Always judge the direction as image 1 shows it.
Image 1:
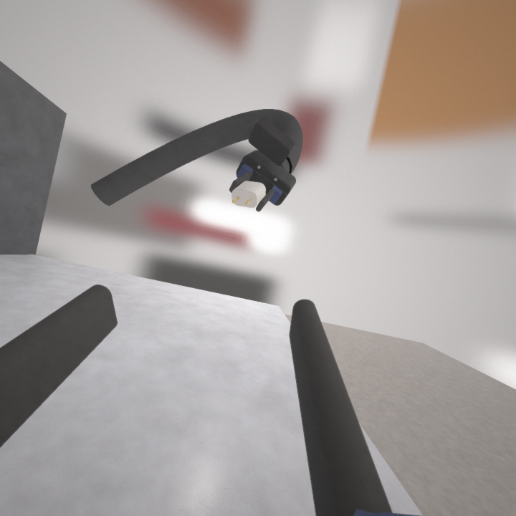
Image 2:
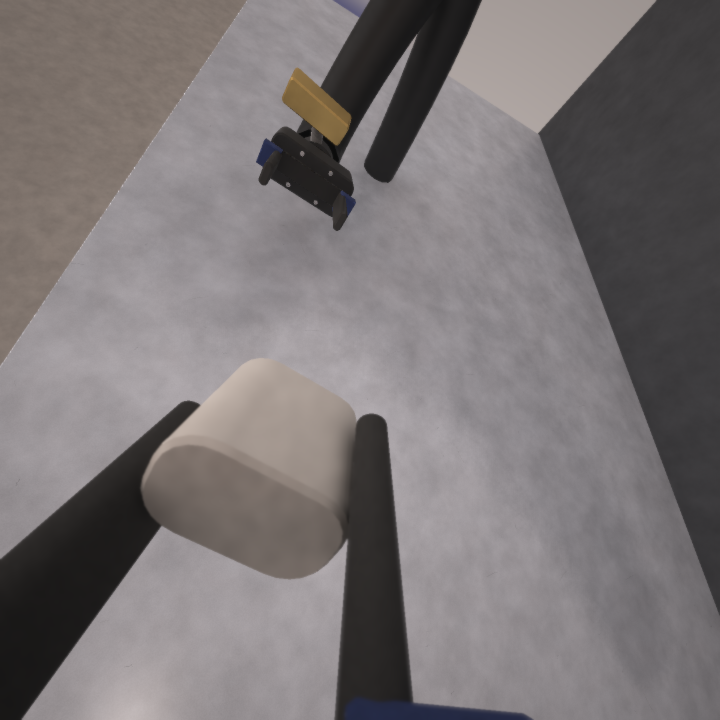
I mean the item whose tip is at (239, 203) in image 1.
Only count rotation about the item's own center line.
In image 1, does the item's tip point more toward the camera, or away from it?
toward

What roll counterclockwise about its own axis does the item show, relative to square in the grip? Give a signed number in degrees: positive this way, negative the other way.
29.4
